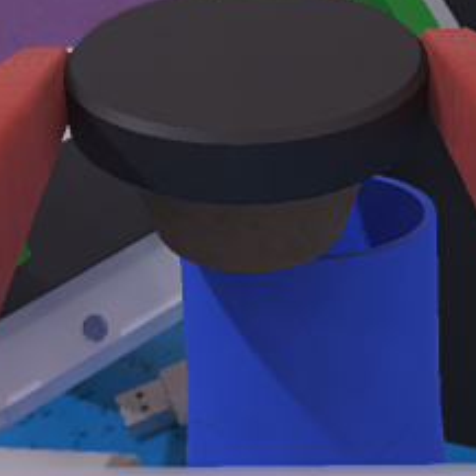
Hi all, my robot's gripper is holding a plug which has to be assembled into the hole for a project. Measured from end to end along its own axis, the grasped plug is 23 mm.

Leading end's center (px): (249, 218)
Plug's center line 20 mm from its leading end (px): (243, 73)
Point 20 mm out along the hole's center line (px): (298, 65)
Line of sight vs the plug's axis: 58 degrees
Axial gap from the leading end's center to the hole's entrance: 3.5 mm
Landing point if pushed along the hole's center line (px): (250, 244)
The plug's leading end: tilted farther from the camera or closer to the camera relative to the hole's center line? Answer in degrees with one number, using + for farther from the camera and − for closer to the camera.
11
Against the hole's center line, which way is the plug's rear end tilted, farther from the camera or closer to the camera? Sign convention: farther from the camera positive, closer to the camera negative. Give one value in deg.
-11
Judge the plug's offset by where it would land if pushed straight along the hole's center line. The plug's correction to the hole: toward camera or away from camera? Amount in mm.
Away from camera, 11.8 mm.
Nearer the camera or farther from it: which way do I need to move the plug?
Farther from it.
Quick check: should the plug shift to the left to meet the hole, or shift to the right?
It should shift to the right.
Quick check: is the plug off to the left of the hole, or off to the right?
It's off to the left.
